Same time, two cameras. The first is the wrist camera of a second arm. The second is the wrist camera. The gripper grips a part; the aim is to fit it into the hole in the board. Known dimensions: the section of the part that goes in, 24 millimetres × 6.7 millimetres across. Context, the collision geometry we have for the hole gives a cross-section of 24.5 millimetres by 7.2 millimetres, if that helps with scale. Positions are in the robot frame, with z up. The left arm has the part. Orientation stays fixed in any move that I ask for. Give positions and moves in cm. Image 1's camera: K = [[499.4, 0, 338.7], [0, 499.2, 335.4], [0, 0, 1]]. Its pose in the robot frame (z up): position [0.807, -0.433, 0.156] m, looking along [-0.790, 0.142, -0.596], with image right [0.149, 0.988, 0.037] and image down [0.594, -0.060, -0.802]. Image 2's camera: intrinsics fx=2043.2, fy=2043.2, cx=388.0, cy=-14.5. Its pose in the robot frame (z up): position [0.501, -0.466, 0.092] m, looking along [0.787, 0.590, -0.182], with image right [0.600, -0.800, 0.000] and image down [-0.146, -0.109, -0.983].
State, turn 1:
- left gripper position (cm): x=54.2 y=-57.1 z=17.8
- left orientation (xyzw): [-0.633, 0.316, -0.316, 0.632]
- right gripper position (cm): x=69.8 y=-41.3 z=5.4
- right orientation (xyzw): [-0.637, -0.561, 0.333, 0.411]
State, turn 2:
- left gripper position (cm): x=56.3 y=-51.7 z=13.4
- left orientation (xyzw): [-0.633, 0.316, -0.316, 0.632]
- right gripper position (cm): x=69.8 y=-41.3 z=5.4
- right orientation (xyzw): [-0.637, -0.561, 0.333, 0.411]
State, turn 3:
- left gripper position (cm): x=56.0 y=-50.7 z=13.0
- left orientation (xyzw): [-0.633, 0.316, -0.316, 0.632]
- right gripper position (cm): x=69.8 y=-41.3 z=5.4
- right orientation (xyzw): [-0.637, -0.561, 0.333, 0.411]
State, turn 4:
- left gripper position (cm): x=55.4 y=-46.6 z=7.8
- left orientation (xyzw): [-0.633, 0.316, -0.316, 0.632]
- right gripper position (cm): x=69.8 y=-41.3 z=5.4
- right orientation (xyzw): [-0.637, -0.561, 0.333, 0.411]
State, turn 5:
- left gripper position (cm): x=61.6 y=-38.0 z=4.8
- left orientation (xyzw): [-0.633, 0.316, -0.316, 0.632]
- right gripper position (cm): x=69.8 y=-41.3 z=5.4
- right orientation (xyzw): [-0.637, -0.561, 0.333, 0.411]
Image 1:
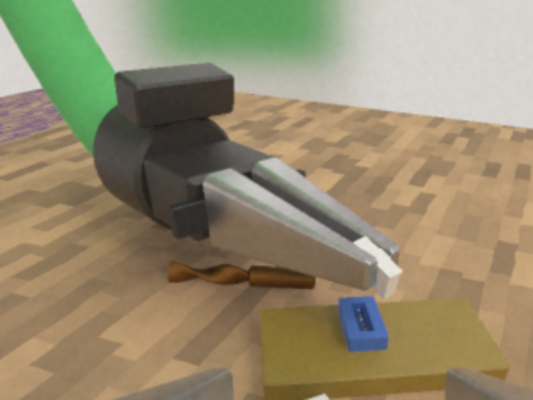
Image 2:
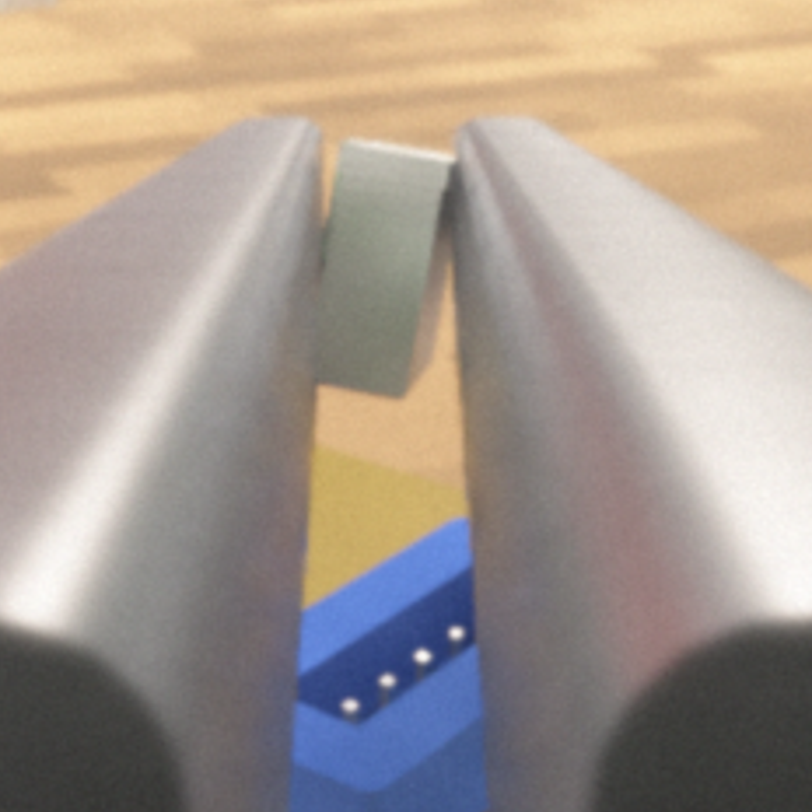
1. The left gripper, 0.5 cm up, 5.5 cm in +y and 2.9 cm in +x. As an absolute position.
x=64.5 y=-32.5 z=5.3

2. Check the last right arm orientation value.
[-0.637, -0.561, 0.333, 0.411]
